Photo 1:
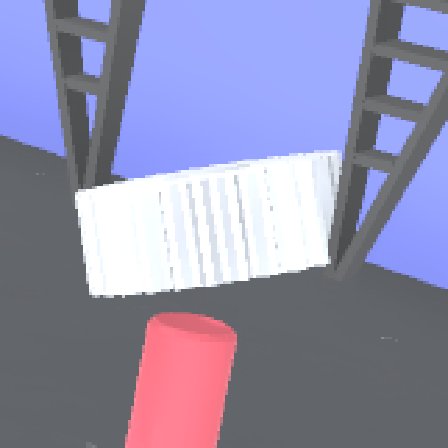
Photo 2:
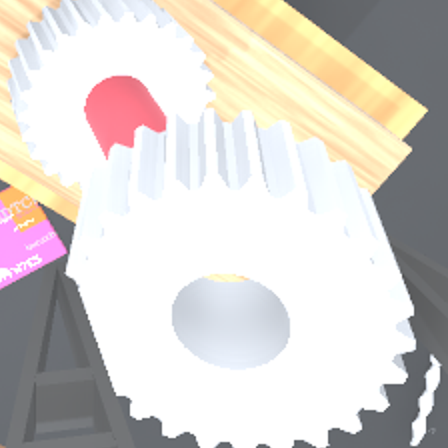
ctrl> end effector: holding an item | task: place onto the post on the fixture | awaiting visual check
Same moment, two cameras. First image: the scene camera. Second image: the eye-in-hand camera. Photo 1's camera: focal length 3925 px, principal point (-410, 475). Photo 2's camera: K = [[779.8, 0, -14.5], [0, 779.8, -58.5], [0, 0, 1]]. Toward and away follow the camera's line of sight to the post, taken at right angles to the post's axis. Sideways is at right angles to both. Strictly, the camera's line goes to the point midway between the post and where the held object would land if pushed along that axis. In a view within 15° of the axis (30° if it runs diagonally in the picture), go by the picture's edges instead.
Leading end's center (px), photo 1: (221, 273)
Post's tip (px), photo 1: (193, 323)
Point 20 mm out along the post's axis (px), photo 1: (219, 189)
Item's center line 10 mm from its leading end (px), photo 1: (211, 205)
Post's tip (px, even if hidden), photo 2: (196, 236)
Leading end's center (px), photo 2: (223, 239)
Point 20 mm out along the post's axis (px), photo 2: (260, 344)
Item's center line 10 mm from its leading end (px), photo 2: (227, 293)
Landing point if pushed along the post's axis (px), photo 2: (203, 208)
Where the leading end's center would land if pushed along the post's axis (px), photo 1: (213, 320)
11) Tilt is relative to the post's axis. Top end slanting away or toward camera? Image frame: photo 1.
away
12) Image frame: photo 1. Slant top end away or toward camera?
toward
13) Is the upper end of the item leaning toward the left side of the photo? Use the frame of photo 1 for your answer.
Yes
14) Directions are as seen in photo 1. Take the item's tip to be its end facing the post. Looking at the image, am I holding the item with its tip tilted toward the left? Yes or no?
No
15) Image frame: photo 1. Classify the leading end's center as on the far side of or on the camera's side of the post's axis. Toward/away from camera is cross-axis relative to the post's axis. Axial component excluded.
Far side
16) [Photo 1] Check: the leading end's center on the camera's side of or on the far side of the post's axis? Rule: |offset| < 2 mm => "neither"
Far side
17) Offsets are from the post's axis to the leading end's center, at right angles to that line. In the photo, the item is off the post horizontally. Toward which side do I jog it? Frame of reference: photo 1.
The left side
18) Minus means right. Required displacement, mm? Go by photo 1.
3 mm
